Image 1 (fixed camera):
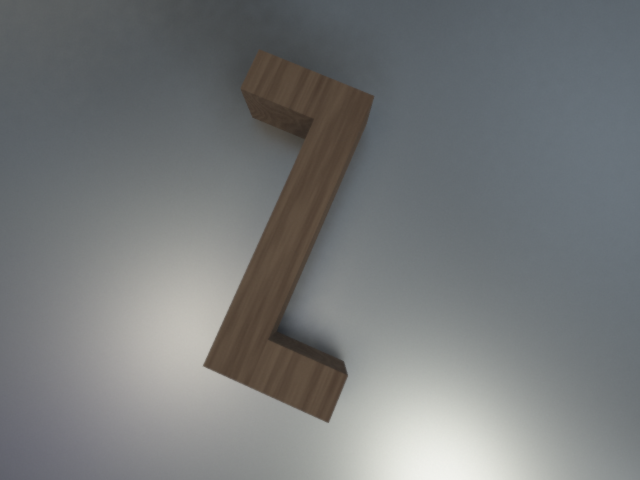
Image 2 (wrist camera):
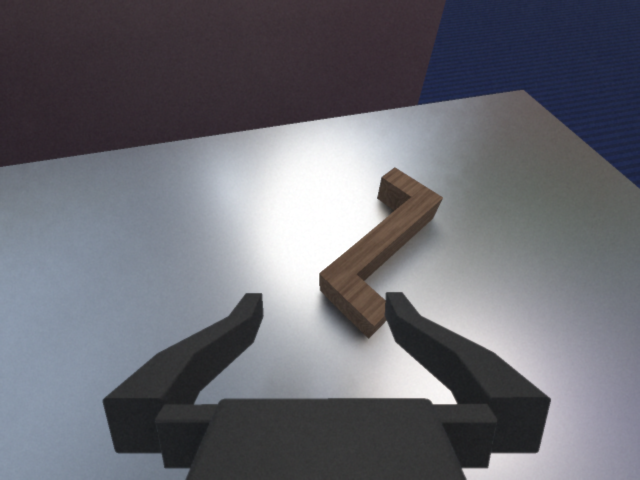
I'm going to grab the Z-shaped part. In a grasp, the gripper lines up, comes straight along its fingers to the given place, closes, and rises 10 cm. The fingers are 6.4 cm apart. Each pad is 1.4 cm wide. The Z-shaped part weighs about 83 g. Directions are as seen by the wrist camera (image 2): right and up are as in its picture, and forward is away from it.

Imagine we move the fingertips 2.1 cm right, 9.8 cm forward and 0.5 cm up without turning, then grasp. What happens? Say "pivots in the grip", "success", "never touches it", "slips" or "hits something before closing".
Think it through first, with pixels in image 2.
Open fingertips: (309, 274) and (384, 273)
Their height above the table: 1.2 cm
Way in: clear.
The fingers overlap it by 3.8 cm from their tips.
Width at the pads: 4.4 cm
Once gripped, the pads press on it about 25° from head-on.
Weight: about 83 g
Center of mass: (383, 242)
The pads can hold that.
Answer: success

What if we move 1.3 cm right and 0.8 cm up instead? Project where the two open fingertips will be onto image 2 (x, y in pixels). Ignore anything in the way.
(288, 289) and (410, 289)

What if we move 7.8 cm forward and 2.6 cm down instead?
(282, 315) and (363, 315)
